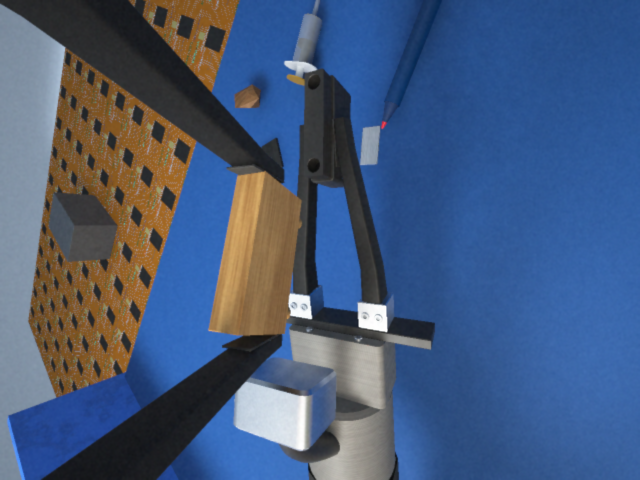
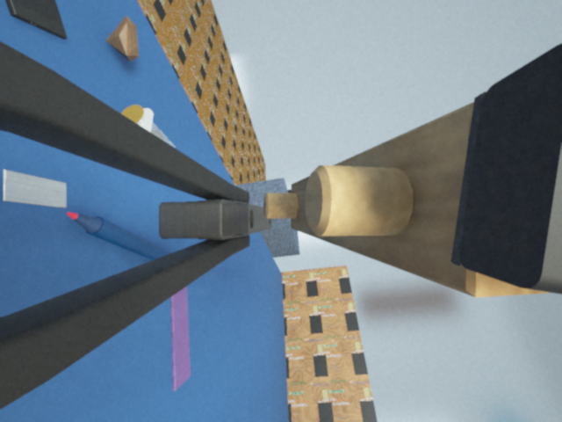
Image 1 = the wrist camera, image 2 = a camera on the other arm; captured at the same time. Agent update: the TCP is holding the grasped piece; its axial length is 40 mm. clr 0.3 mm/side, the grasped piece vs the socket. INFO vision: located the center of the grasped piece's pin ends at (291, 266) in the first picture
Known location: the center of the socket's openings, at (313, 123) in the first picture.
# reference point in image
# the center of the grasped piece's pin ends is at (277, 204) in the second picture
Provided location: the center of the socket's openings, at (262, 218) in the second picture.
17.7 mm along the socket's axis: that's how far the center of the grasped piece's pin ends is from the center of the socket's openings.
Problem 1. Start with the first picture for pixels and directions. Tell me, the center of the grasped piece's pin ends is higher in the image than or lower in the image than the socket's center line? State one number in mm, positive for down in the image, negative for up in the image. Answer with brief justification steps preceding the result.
Leading end at (291, 266), socket at (313, 123)
Gap along the axis ≈ 17.7 mm
Pushed straight in, it lands at (308, 263)
Its miss has a component of 136.9 px down in the image
Scale that way ≈ 1.86 px/mm
Offset = 136.9 / 1.86 = 73.6 mm
=> +73.6
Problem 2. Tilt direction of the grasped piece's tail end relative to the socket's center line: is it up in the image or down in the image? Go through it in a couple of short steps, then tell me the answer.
Leading end at (291, 266)
30 mm back along its center line: (253, 253)
If it were straight, that would be at (250, 274)
The difference has a component of 20.7 px up in the image
At about 2.4 px/mm, that's 20.7 / 2.4 = 8.6 mm
Its tail end leans asin(8.6 / 30) = 17° that way, so its leading end points down in the image
=> Up
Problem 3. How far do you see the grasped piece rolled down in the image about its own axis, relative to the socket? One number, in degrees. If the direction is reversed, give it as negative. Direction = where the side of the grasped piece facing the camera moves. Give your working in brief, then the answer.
Across its leading end, its midline runs from (284, 319) to (297, 218)
Matched to the socket, that would run from (282, 319) to (298, 218)
So it's rolled about 2° up in the image
=> -2
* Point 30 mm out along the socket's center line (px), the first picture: (281, 101)
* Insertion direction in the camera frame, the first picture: [0.46, -0.03, 0.89]
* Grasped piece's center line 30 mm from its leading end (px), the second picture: (421, 206)
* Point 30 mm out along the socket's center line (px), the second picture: (324, 217)
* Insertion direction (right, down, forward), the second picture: [-0.99, 0.02, 0.12]
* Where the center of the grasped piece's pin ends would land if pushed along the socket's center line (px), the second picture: (186, 206)
